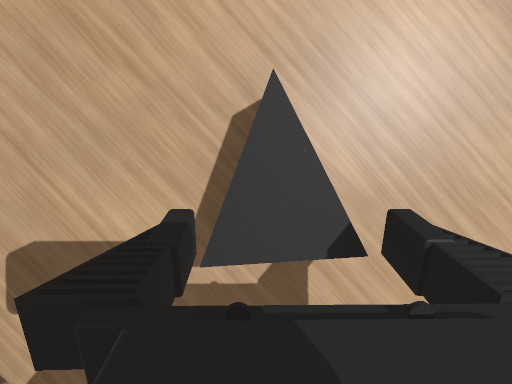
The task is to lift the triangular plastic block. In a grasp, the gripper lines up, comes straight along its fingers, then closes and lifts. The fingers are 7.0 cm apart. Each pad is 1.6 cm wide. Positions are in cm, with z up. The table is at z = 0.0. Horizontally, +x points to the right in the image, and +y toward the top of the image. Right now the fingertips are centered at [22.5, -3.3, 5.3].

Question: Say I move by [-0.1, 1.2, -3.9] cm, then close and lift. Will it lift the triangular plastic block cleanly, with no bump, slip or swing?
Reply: Yes.

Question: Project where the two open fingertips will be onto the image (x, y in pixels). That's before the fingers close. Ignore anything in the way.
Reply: [208, 192] and [347, 192]

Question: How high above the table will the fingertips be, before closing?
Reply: 1.3 cm

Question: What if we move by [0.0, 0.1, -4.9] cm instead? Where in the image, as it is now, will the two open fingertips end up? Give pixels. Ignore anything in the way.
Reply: [212, 213] and [342, 212]
